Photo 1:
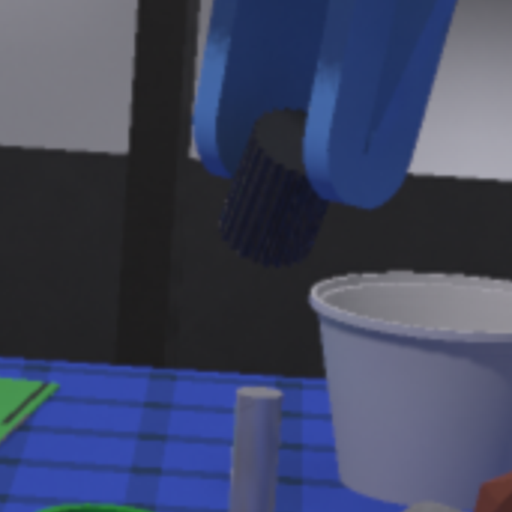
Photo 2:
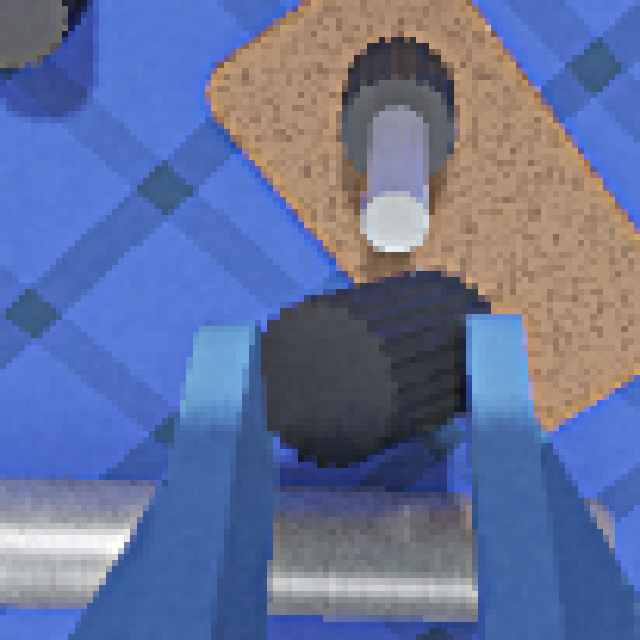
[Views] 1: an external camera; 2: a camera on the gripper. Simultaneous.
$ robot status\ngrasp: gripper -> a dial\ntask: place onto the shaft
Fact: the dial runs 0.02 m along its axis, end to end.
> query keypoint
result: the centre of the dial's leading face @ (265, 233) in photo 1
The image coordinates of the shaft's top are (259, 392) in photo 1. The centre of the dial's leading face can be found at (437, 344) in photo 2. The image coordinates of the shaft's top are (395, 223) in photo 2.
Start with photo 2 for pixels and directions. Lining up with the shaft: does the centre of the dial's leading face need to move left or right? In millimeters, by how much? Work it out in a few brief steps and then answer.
Leading end at (437, 344), shaft at (395, 223)
Gap along the axis ≈ 24.5 mm
Pushed straight on, it lands at (434, 249)
Its miss has a component of 39.0 px right
Scale that way ≈ 8.94 px/mm
Offset = 39.0 / 8.94 = 4.4 mm
Answer: 4.4 mm left

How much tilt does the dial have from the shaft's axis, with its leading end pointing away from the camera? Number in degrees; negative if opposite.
14

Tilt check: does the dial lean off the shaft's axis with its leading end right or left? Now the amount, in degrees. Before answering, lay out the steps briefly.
Leading end at (437, 344)
20 mm back along its center line: (323, 384)
If it were straight, that would be at (440, 443)
The difference has a component of 117.4 px left
At about 11.47 px/mm, that's 117.4 / 11.47 = 10.2 mm
Its back end leans asin(10.2 / 20) = 31° that way, so its leading end points right
Answer: 31° right

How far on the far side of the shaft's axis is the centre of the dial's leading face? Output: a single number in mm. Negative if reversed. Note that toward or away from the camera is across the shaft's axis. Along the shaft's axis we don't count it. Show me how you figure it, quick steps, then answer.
Photo 2: leading end at (437, 344), shaft at (395, 223)
Photo 1: leading end at (265, 233), shaft at (259, 392)
Let g be the gap along the axis, d the offset away from photo 2's camera, and s the offset to the right in photo 2
s ≈ 4.4 mm
In photo 2 it looks 11.9 mm out along the axis: 0.37 g + 0.93 d - 0.03 s = 11.9
In photo 1 it looks 25.0 mm out along the axis: 0.97 g + 0.16 d + 0.16 s = 25.0
Solving: g = 24.5 mm, d = 3.2 mm
Answer: 3.2

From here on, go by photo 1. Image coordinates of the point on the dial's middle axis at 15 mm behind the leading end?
(291, 165)

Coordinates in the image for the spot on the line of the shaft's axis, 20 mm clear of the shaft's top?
(268, 268)

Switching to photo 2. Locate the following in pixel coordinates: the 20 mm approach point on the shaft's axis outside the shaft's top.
(393, 295)

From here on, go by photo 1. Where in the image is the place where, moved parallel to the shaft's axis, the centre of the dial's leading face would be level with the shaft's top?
(254, 384)

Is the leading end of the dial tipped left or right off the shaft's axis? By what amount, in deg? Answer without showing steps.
13° left

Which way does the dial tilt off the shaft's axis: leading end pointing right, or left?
left

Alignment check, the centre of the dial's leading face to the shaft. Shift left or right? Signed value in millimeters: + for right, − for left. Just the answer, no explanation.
0.9

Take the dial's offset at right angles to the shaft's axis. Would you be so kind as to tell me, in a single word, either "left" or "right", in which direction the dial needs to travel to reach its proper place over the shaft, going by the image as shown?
right

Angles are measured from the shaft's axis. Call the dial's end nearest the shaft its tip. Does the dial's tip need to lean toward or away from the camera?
It needs to lean toward the camera.
